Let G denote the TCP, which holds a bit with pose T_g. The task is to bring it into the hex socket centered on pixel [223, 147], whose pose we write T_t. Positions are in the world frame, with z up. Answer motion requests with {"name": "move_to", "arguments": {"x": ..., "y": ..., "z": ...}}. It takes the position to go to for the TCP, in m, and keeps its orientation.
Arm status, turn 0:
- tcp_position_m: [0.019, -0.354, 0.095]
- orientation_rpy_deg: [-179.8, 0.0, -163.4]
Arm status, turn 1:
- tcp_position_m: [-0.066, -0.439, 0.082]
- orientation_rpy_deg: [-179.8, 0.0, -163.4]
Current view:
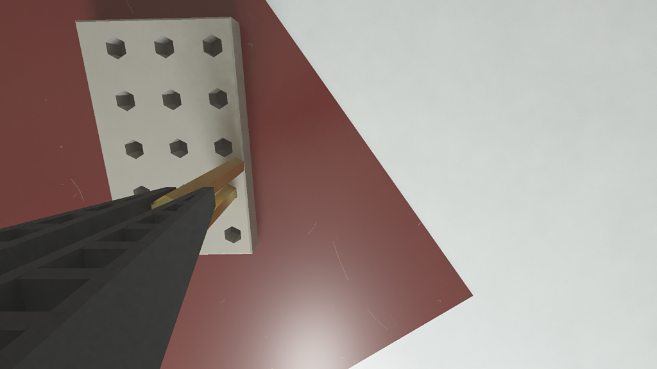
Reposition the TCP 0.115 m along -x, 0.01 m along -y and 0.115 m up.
{"name": "move_to", "arguments": {"x": -0.181, "y": -0.449, "z": 0.197}}
